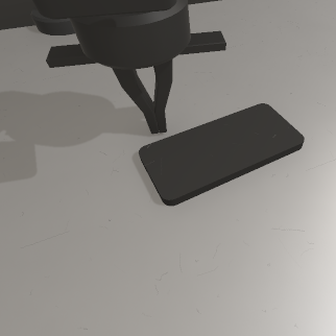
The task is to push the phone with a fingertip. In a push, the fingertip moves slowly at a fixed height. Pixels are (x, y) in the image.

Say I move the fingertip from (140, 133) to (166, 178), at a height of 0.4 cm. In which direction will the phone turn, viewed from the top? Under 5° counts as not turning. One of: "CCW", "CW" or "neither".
CCW
